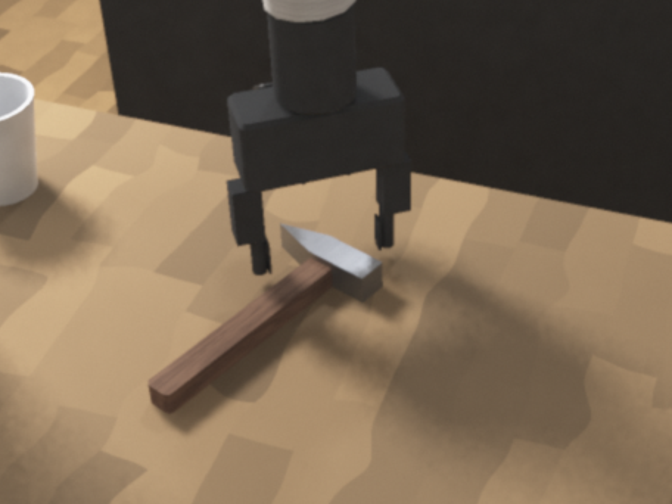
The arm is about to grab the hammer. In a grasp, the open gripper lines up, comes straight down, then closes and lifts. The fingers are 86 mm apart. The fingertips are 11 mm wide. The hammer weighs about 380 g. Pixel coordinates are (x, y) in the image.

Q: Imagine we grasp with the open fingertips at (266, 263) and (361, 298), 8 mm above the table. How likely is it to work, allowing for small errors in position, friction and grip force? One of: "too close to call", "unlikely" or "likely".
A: too close to call
